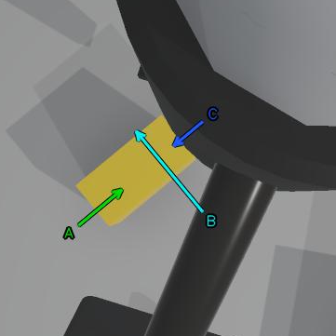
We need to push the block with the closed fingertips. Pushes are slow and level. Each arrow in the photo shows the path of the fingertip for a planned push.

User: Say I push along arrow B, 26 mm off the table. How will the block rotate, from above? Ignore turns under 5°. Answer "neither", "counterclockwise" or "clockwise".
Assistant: counterclockwise
